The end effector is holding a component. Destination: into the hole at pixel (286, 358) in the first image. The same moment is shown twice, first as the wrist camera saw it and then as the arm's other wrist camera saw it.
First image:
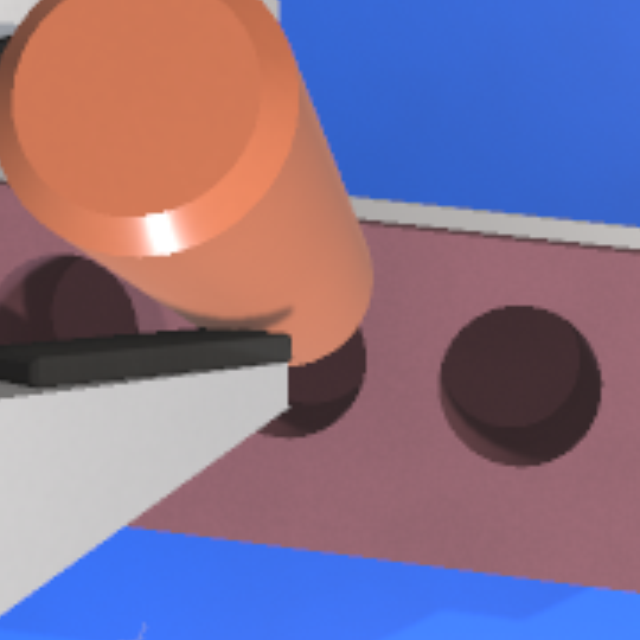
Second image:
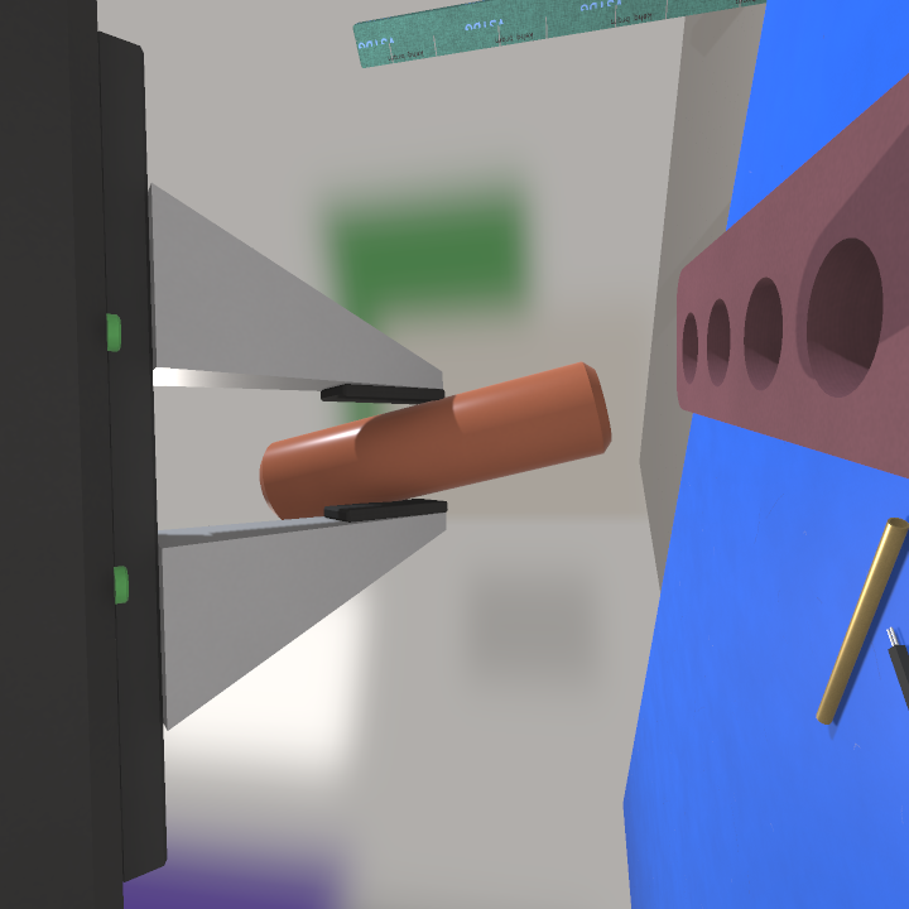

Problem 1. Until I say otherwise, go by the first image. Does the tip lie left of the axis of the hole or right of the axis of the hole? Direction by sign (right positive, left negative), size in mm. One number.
3

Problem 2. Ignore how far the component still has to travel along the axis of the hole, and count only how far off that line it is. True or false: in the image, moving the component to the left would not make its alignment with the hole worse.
True
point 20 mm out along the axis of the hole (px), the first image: (266, 377)

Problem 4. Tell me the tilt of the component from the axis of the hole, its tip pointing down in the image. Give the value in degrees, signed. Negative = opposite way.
12

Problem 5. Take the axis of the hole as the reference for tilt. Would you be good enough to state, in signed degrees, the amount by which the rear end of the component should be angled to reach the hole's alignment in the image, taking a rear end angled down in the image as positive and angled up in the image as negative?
+12°
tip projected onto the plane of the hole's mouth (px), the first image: (312, 268)

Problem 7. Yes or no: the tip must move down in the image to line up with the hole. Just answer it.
yes

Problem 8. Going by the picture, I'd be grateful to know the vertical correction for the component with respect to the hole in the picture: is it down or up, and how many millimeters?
Down, 12 mm
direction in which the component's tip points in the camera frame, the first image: [0.10, 0.20, 0.97]
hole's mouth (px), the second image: (761, 335)
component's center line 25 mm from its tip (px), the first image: (253, 238)

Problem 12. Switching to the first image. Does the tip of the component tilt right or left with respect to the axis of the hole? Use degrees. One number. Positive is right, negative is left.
1
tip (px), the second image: (602, 405)
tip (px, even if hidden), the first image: (286, 280)
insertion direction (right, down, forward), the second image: [0.98, -0.02, -0.19]
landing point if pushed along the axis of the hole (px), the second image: (756, 399)
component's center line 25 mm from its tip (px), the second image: (483, 434)
